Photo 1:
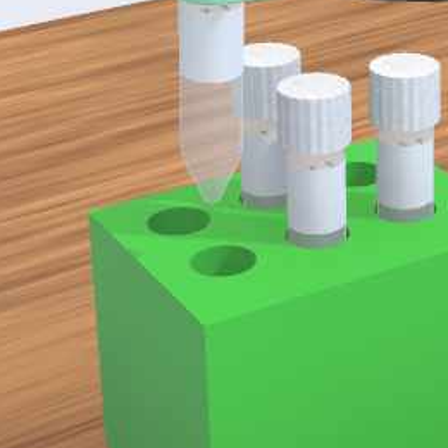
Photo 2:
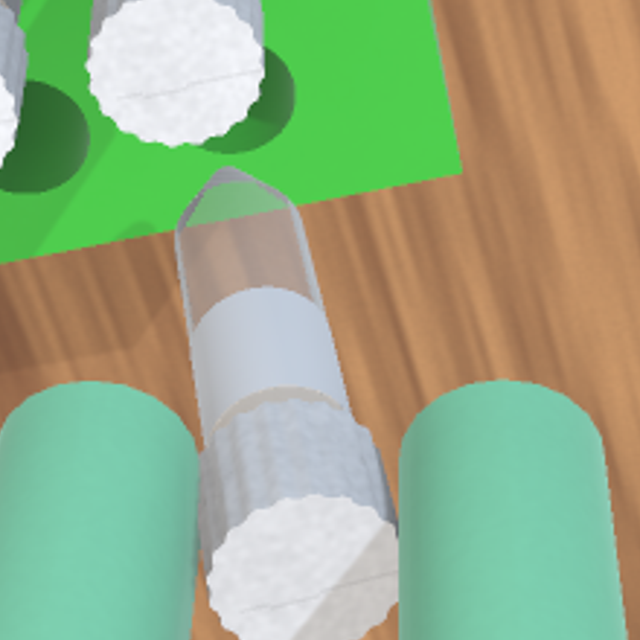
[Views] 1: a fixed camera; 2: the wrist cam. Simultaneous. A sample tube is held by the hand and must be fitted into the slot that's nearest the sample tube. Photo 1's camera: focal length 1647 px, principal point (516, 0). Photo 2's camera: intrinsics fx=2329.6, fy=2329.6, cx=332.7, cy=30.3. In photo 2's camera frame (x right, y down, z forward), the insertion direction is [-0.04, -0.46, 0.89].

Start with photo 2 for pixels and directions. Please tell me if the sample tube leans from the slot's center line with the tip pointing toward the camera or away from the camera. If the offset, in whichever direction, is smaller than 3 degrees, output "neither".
neither
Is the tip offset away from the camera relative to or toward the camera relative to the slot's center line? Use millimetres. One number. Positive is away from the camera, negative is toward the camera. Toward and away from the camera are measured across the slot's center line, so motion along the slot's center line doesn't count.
1
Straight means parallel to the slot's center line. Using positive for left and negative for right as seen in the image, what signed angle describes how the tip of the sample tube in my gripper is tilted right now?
6°
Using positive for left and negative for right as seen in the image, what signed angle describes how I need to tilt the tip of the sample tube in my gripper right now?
-6°
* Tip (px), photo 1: (212, 199)
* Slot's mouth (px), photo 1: (223, 260)
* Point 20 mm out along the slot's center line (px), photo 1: (217, 140)
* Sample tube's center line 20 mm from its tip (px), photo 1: (211, 81)
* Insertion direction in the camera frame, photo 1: [-0.01, 0.95, 0.32]
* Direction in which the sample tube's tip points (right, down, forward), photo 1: [-0.07, 0.92, 0.40]
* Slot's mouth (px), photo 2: (229, 96)
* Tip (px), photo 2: (227, 179)
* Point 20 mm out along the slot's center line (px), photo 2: (230, 235)
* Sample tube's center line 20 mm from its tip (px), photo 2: (257, 330)
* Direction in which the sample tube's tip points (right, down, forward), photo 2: [-0.14, -0.44, 0.89]
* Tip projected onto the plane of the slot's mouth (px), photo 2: (226, 110)
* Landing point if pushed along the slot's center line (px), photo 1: (215, 261)
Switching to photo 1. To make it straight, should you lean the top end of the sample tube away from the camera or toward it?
away
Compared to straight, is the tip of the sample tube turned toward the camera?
No
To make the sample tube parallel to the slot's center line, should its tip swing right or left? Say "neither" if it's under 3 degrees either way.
neither
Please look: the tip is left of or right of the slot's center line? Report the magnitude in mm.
Left, 1 mm
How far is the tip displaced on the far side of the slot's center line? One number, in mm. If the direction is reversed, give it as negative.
0
